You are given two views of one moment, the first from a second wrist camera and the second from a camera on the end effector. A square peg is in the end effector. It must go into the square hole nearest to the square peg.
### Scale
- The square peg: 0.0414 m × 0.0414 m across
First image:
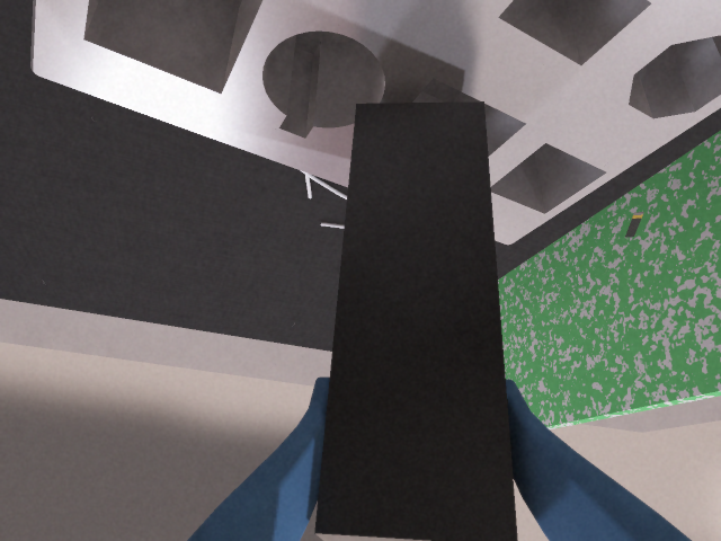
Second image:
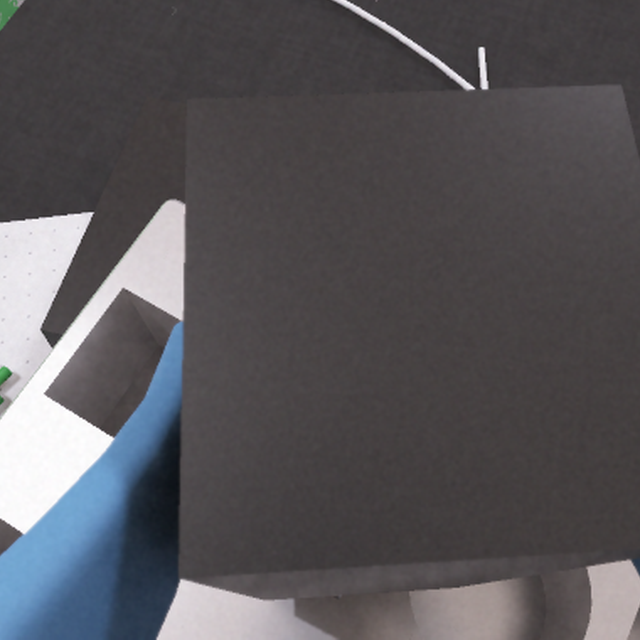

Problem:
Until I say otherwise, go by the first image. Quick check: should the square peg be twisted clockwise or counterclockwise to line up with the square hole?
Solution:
clockwise
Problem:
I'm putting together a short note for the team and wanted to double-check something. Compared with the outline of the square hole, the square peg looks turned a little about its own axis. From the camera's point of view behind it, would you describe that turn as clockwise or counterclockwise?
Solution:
Counterclockwise
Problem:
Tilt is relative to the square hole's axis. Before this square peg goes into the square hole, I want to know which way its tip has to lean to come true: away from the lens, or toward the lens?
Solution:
Toward the lens
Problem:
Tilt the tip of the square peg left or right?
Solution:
Left
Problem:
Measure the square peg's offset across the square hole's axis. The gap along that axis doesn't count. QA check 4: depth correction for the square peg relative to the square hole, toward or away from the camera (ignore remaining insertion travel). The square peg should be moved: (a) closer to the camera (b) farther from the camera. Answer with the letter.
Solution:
b
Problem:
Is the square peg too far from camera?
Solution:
No
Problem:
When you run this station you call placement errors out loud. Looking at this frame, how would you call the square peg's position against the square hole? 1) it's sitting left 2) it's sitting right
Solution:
1
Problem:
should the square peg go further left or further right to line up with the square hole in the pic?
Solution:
further right
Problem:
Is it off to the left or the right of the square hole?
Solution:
left
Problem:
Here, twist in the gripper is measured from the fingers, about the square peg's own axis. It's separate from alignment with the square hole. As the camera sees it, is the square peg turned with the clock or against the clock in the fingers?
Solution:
against
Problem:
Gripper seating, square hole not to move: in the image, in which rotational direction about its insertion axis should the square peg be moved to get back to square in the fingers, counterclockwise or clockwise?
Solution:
Clockwise
